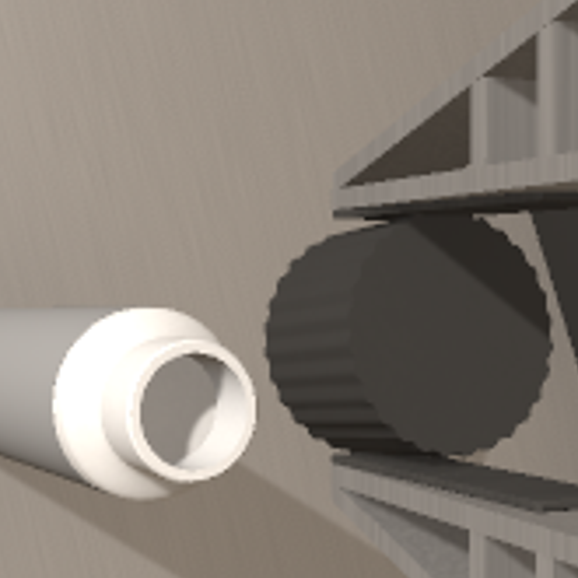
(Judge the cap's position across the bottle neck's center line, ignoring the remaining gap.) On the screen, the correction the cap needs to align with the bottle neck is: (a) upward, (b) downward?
(b) downward

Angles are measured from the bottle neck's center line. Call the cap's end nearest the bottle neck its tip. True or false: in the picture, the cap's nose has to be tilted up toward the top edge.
True

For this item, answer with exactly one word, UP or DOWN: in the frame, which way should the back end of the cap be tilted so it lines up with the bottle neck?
DOWN

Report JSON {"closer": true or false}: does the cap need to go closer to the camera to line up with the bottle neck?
{"closer": true}

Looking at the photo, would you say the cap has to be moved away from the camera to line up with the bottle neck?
No
